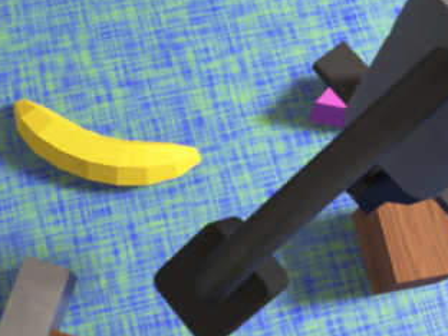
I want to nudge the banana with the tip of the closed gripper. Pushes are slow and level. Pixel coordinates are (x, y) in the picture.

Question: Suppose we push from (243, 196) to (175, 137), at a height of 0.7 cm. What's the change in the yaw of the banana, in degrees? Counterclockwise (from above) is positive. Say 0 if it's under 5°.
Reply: 18
